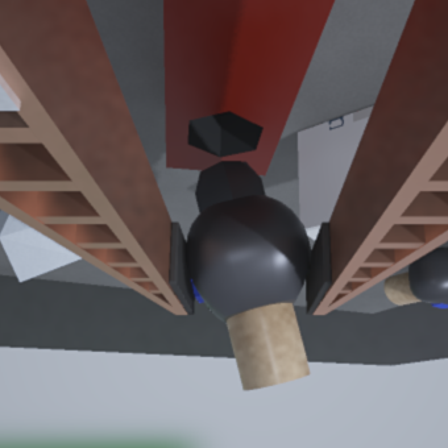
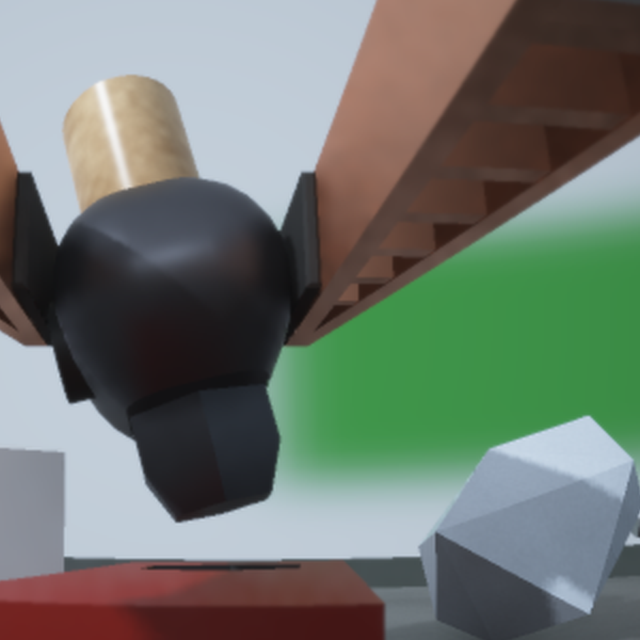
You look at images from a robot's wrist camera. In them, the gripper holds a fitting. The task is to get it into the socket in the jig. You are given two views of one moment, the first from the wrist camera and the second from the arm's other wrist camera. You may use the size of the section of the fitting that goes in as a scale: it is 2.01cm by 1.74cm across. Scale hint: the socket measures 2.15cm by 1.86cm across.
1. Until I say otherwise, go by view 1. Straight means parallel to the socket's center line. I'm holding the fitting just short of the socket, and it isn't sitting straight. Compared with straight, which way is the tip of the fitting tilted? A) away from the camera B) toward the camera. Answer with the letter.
B
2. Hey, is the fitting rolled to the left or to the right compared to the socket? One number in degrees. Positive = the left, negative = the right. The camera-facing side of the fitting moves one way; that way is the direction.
9
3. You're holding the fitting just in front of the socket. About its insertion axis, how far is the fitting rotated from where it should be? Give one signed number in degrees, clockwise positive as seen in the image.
-9°
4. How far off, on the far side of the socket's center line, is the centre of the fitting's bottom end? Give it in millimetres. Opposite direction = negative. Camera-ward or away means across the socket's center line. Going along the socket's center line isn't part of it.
5.4
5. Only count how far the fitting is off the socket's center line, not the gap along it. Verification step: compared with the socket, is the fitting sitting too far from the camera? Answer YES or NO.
YES
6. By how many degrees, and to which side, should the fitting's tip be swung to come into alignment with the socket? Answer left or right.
14 degrees, right
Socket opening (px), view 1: (224, 136)
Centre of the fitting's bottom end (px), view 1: (223, 171)
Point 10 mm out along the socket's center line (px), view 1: (223, 171)
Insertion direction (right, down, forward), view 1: [0.00, -0.97, 0.23]
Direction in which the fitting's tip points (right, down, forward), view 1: [-0.24, -0.96, 0.12]
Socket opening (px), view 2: (222, 567)
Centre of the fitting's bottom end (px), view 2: (223, 508)
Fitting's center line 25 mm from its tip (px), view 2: (174, 326)
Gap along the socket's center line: 7.3 mm
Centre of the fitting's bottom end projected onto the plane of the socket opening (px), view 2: (223, 565)
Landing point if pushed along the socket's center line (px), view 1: (223, 147)
